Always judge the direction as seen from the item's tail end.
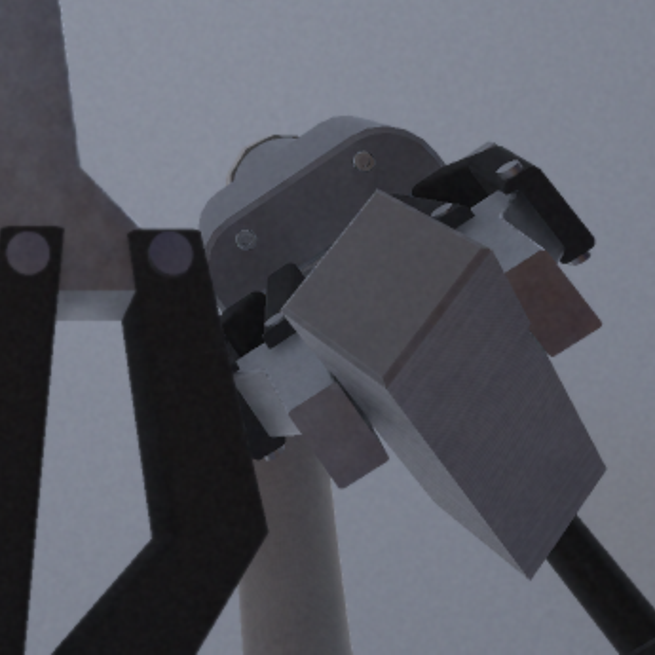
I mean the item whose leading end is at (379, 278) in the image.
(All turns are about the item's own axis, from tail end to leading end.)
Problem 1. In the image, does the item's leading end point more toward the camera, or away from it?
Toward
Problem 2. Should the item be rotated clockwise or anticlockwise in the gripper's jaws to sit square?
Anticlockwise
